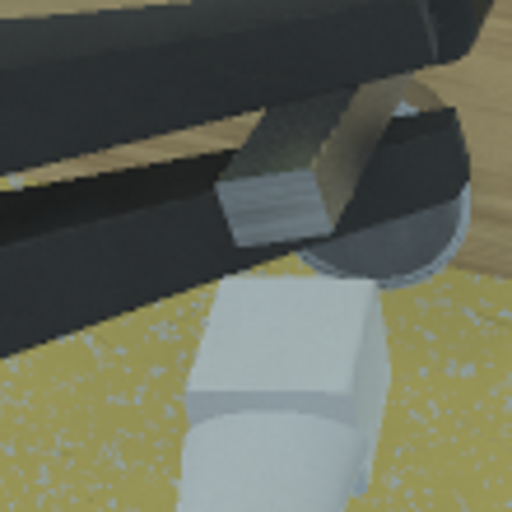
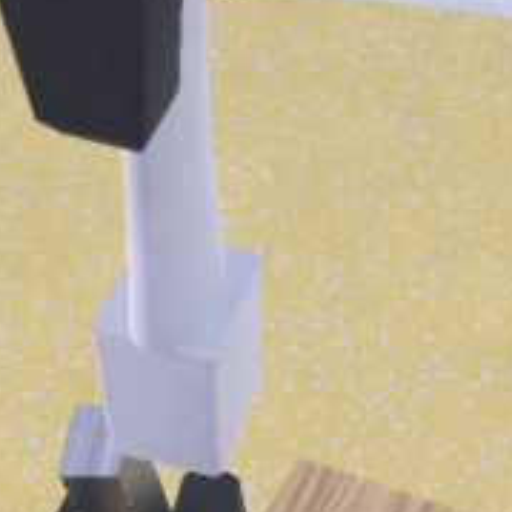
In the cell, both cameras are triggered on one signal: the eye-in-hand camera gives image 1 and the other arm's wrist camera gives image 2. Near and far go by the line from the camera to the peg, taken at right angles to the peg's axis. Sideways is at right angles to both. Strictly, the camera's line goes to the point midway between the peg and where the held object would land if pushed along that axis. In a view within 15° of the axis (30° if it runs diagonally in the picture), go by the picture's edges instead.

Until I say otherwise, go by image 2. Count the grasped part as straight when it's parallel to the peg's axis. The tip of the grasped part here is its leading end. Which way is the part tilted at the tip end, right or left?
Left

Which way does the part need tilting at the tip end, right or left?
Right

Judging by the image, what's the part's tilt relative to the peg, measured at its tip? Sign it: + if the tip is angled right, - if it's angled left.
-9°

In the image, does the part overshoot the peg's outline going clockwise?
Yes.

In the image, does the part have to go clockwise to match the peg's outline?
No.

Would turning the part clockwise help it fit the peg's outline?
No.

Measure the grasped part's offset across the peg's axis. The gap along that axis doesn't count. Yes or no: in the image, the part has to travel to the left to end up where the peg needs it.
Yes
